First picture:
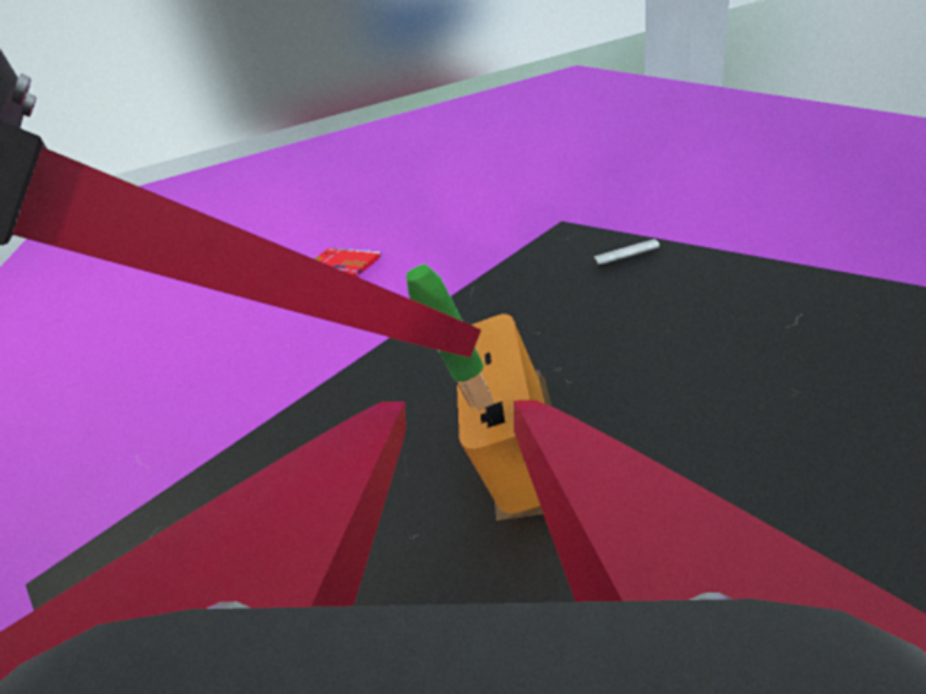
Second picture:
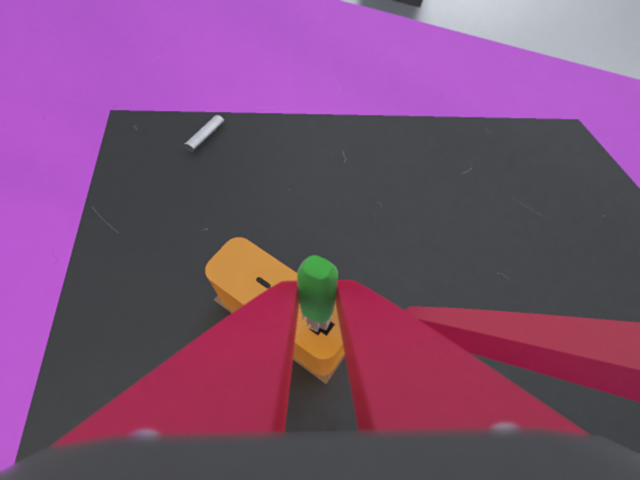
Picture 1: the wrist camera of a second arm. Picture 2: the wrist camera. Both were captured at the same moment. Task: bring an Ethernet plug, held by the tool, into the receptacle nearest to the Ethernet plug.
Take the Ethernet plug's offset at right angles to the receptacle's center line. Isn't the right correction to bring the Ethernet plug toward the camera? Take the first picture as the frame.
Yes
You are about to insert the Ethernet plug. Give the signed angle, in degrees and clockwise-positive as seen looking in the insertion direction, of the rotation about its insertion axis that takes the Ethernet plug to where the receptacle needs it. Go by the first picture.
+11°
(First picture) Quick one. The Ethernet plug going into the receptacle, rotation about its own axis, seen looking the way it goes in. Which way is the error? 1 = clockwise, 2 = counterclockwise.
2
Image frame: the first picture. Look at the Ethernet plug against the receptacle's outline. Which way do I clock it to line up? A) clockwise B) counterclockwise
A
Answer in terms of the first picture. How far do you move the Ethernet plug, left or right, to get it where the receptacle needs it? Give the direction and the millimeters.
1.3 mm right
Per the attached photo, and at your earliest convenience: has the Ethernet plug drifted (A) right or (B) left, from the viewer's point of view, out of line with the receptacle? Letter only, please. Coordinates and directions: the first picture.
B
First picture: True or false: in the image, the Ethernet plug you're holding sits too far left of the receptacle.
True
